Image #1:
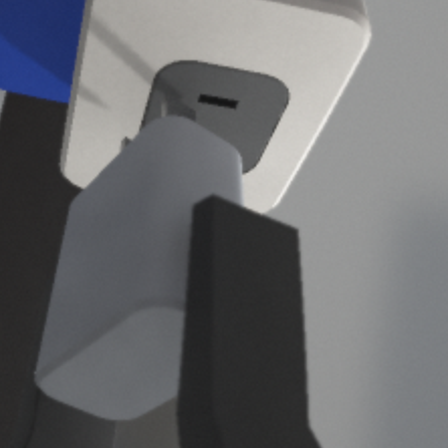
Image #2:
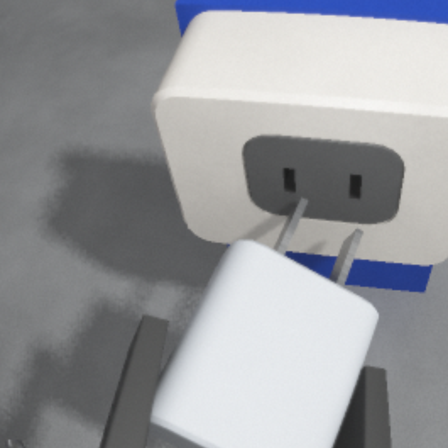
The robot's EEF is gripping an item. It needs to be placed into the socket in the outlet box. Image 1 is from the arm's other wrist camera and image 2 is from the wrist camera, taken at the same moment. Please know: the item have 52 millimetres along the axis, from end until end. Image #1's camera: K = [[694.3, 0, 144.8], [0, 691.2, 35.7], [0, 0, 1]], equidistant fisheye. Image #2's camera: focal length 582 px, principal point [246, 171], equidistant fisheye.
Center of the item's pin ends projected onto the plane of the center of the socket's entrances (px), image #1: [158, 118]

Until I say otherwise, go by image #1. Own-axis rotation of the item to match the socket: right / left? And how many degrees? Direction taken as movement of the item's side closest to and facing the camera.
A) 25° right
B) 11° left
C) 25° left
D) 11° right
C

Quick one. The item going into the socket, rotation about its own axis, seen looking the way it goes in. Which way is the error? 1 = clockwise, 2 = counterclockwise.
1
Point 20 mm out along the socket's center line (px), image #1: [205, 214]
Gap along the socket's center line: 2 mm
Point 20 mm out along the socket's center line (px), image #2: [306, 273]
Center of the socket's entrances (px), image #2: [322, 183]
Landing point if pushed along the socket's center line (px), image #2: [328, 214]

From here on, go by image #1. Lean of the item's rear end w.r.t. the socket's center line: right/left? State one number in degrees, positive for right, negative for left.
1

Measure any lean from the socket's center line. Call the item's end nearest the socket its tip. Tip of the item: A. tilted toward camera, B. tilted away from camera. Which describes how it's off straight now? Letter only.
B

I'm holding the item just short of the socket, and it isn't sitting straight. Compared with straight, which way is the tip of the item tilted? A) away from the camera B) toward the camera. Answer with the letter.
A
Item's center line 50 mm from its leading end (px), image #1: [137, 360]
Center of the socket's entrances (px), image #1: [209, 123]

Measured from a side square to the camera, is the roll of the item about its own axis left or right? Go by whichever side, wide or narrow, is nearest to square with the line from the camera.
Right
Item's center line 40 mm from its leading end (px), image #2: [249, 401]
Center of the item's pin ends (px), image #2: [327, 220]
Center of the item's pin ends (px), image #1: [157, 125]
